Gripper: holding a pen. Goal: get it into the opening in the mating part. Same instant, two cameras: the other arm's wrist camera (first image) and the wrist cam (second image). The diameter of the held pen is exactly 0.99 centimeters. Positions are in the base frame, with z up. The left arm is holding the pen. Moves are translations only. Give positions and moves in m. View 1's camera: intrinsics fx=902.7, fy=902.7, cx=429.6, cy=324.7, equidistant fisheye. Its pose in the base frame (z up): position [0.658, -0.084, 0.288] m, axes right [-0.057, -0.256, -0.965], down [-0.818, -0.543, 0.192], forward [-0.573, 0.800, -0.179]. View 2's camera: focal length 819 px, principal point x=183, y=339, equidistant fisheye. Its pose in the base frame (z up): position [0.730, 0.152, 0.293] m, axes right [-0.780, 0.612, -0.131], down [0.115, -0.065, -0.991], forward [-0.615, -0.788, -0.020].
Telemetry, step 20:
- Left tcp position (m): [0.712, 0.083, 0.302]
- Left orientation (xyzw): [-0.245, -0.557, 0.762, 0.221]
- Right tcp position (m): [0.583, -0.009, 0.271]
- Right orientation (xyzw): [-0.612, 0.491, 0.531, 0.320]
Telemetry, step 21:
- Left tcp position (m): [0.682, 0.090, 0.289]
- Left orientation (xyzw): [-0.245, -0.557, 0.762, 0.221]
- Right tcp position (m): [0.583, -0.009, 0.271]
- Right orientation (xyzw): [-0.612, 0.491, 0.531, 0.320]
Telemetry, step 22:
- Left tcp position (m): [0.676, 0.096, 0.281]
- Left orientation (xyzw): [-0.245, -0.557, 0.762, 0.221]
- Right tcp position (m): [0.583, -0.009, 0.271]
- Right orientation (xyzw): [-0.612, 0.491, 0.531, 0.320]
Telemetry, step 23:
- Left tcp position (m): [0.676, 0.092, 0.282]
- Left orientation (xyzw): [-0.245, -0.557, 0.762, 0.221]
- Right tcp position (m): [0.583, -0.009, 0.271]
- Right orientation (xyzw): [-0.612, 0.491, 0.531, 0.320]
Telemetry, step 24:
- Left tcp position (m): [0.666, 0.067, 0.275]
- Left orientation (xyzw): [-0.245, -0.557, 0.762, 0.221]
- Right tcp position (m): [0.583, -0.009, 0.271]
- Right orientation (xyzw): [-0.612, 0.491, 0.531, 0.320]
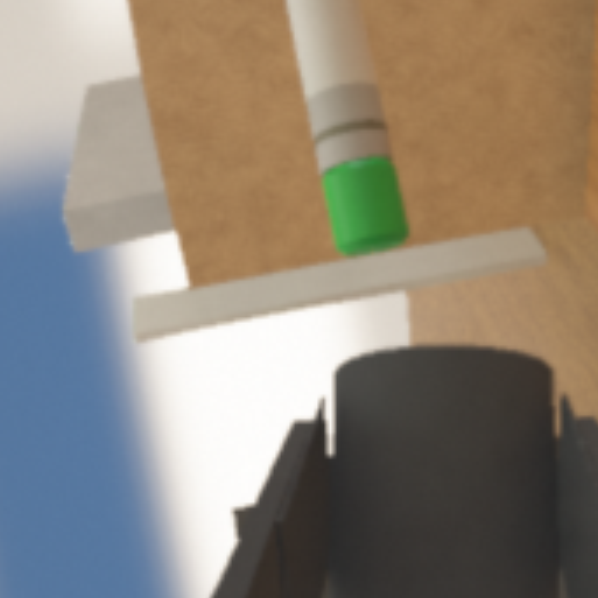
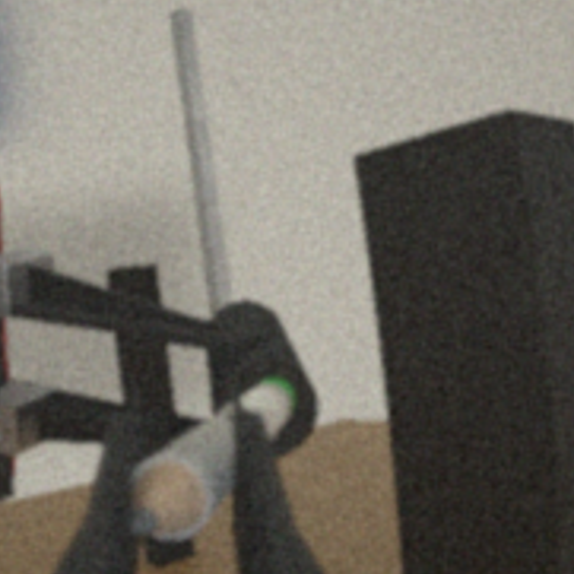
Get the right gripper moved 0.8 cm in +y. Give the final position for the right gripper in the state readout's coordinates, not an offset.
[0.583, -0.001, 0.271]
